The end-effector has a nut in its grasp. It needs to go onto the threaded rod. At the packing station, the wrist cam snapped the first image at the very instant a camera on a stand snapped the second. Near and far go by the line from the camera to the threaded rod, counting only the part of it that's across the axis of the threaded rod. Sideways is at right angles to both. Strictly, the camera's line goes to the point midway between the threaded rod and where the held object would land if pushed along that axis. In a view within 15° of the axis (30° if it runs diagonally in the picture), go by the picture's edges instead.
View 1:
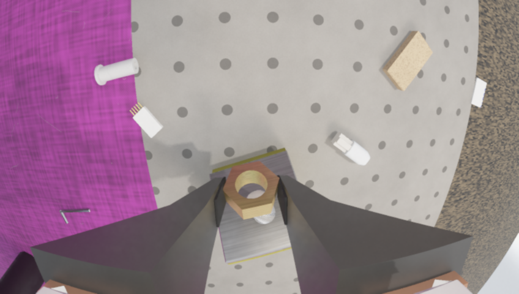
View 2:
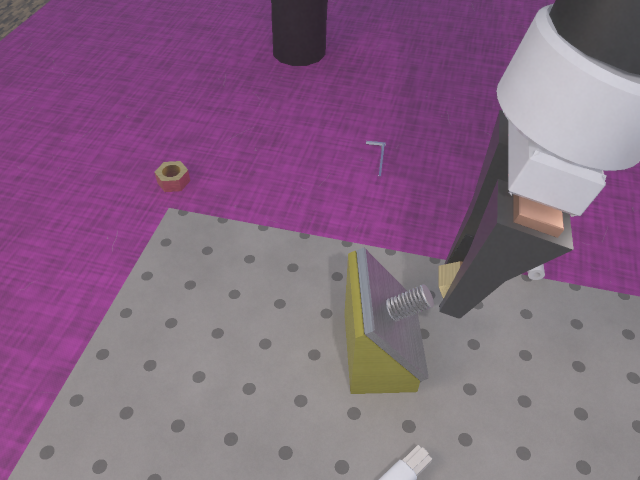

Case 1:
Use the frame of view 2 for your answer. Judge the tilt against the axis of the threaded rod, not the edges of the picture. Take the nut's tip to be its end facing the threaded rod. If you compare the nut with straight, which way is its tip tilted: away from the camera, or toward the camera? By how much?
Away from the camera, 4 degrees
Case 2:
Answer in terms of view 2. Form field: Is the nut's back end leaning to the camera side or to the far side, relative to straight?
The back end leans 4° to the camera side.
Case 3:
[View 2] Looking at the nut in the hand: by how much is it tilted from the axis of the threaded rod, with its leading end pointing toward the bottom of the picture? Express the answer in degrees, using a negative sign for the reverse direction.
-11
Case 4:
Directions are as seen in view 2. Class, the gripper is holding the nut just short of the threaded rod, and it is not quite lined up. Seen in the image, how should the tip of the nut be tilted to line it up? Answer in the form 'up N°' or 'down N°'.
down 11°
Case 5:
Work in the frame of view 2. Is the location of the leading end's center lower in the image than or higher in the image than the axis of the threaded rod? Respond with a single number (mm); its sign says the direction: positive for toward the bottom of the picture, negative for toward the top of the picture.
-1
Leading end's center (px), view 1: (252, 195)
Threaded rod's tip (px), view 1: (257, 201)
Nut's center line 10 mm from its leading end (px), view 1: (251, 187)
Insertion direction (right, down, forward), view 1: [0.18, 0.51, 0.84]
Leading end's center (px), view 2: (446, 286)
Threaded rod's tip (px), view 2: (428, 295)
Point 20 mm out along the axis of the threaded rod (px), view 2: (457, 283)
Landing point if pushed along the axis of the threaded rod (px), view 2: (427, 294)
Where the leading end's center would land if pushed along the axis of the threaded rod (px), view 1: (256, 202)
